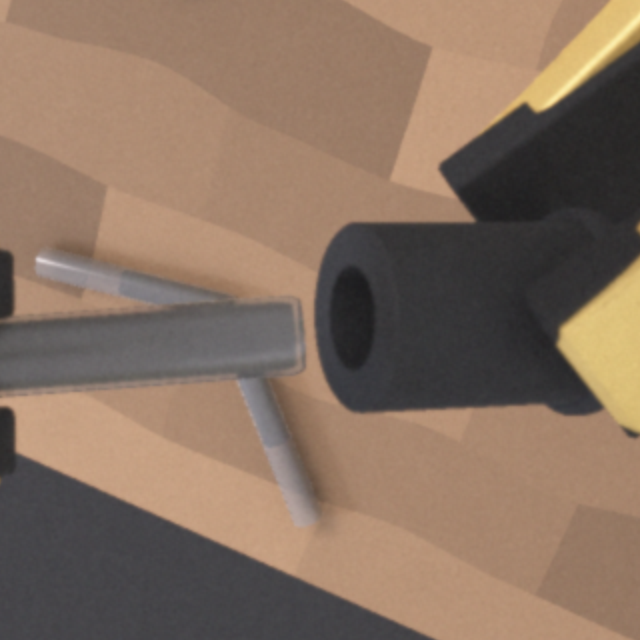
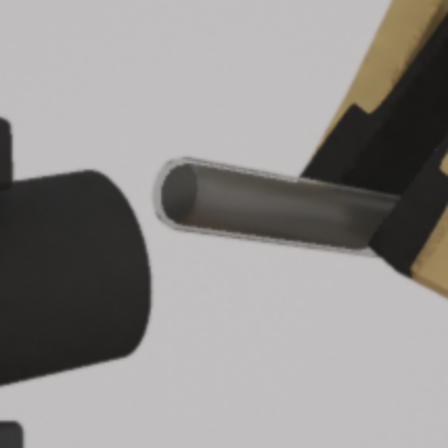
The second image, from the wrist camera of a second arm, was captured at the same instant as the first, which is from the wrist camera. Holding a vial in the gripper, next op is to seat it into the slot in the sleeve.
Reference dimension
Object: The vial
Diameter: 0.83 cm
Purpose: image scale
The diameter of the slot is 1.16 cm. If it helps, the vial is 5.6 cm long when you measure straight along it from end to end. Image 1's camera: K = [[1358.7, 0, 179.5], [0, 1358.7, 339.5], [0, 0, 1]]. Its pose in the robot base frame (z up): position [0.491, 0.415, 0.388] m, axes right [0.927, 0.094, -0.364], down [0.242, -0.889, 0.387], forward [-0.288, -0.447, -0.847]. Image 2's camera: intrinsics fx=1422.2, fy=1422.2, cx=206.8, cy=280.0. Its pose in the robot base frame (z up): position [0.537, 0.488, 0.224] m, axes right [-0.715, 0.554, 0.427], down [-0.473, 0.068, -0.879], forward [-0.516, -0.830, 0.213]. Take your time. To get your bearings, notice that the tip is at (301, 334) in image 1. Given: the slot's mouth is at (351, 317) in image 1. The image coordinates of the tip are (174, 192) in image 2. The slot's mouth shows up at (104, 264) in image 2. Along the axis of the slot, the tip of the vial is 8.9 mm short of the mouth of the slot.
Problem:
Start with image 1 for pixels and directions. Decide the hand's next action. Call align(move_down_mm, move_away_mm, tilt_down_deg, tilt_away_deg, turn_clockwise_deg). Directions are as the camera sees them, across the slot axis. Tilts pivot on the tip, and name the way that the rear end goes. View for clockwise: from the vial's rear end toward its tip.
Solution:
align(-1.6, 6.7, -3, -19, 0)
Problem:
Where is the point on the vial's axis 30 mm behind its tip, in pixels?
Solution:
(11, 356)
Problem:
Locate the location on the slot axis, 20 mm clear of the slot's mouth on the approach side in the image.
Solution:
(178, 322)
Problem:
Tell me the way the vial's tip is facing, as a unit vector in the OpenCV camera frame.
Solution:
[1.00, -0.07, -0.01]
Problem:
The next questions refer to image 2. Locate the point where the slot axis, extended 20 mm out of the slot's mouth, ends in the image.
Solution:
(255, 235)
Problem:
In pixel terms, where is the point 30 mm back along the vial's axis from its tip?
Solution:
(351, 220)
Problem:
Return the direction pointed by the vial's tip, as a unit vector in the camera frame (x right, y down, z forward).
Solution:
[-0.72, -0.08, -0.69]
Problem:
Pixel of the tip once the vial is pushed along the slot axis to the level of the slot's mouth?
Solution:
(104, 204)
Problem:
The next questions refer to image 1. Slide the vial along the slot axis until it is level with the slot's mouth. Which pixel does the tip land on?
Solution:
(379, 332)
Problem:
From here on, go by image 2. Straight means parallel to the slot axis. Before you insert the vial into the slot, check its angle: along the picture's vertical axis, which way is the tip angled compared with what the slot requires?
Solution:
Up
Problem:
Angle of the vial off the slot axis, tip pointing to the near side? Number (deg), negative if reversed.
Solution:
13.0
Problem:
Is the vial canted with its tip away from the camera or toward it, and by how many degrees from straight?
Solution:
Tip toward the camera, 13.0°
